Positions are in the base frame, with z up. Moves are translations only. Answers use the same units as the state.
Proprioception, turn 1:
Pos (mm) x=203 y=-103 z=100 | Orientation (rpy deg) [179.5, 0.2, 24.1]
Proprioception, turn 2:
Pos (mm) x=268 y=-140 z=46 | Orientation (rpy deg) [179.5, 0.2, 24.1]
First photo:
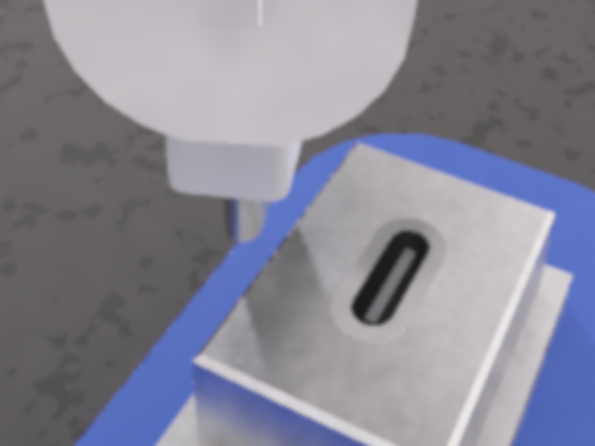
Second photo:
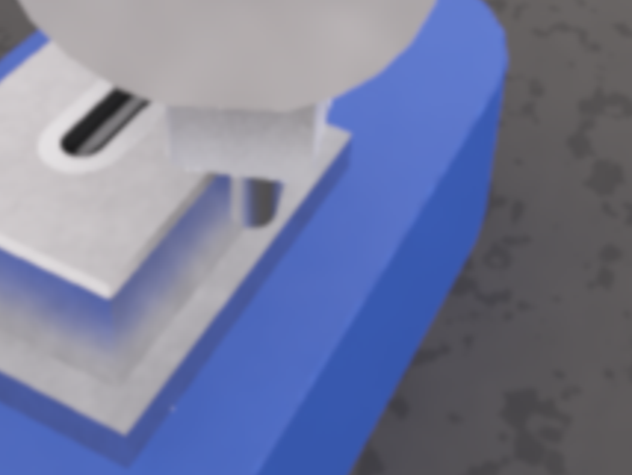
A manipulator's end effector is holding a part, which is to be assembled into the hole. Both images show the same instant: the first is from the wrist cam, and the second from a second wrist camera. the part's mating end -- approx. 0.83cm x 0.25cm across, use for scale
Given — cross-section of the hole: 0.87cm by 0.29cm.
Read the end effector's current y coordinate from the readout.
-140

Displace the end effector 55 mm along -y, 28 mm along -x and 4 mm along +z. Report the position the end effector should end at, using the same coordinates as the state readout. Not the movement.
x=240 y=-195 z=50
